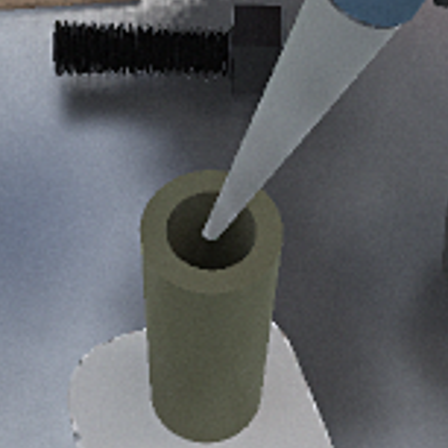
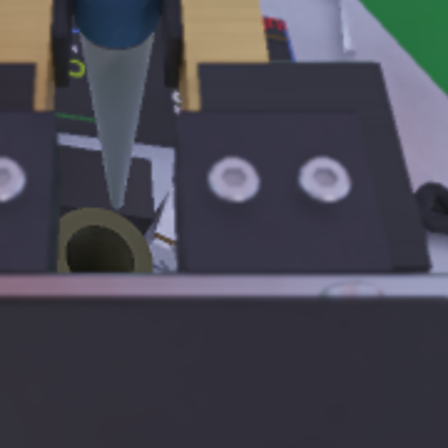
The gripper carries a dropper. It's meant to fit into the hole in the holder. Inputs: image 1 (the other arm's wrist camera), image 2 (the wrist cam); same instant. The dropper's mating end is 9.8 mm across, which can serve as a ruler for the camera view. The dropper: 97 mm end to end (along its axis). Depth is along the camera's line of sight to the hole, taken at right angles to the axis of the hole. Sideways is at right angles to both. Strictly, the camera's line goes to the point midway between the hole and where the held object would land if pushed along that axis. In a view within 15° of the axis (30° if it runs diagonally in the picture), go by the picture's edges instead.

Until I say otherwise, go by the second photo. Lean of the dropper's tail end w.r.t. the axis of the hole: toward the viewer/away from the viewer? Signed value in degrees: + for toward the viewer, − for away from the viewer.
11
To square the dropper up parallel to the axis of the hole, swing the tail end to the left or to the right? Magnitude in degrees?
15° right
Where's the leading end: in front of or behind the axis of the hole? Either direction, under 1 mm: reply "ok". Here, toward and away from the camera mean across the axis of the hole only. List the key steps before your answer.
The second photo: leading end at (116, 203), hole at (100, 257)
The first photo: leading end at (210, 233), hole at (211, 230)
Let g be the gap along the axis, d the offset away from the second photo's camera, and s the offset to the right in the second photo
s ≈ -2.3 mm
In the second photo it looks 8.7 mm out along the axis: 0.55 g + 0.83 d + 0.01 s = 8.7
In the first photo it looks -0.4 mm out along the axis: 0.5 g - 0.78 d + 0.37 s = -0.4
Solving: g = 8.5 mm, d = 4.9 mm
Final answer: Behind
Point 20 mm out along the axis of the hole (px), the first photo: (214, 145)
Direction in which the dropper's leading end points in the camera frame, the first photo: [-0.37, 0.48, 0.80]
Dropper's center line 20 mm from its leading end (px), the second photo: (116, 134)
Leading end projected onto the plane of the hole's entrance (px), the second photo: (101, 229)
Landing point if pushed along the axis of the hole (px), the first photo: (209, 266)
